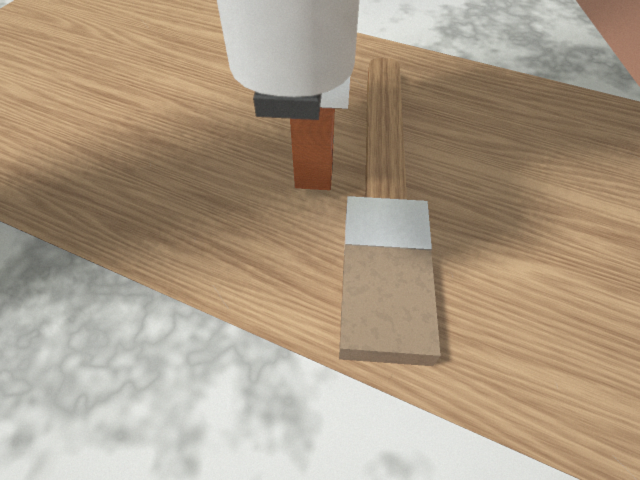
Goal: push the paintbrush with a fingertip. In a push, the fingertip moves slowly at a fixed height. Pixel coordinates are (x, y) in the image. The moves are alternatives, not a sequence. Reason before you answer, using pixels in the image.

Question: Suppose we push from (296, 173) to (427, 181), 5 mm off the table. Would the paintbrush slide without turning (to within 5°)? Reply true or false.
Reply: Center of mass: (385, 198)
Looking along the push, its line passes 14 mm left of the center of mass.
Pushing on the left turns it clockwise.
Answer: false

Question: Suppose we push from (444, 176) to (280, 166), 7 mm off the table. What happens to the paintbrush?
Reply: Center of mass: (385, 198)
Looking along the push, its line passes 16 mm right of the center of mass.
Pushing on the right turns it counterclockwise.
Answer: It slides, and turns counterclockwise by about 45° (seen from above).

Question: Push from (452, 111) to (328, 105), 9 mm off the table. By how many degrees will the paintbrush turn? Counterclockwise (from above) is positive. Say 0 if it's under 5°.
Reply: Center of mass: (385, 198)
Looking along the push, its line passes 63 mm right of the center of mass.
Pushing on the right turns it counterclockwise.
Answer: 27

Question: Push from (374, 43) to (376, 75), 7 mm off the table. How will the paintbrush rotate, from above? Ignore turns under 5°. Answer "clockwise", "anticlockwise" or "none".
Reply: Center of mass: (385, 198)
Looking along the push, its line passes 1 mm right of the center of mass.
That leaves almost no lever to turn it.
Answer: none

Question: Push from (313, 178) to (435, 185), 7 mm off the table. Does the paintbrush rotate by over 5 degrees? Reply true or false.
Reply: Center of mass: (385, 198)
Looking along the push, its line passes 9 mm left of the center of mass.
Pushing on the left turns it clockwise.
Answer: true

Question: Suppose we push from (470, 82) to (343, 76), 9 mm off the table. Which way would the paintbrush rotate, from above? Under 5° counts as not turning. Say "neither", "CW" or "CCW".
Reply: Center of mass: (385, 198)
Looking along the push, its line passes 89 mm right of the center of mass.
Pushing on the right turns it counterclockwise.
Answer: CCW

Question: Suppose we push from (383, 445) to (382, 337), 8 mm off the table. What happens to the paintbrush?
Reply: Center of mass: (385, 198)
Looking along the push, its line passes 2 mm left of the center of mass.
That leaves almost no lever to turn it.
Answer: It slides along with almost no turn.

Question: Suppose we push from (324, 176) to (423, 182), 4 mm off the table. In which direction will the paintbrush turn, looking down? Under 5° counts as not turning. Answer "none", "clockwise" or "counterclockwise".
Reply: Center of mass: (385, 198)
Looking along the push, its line passes 14 mm left of the center of mass.
Pushing on the left turns it clockwise.
Answer: clockwise
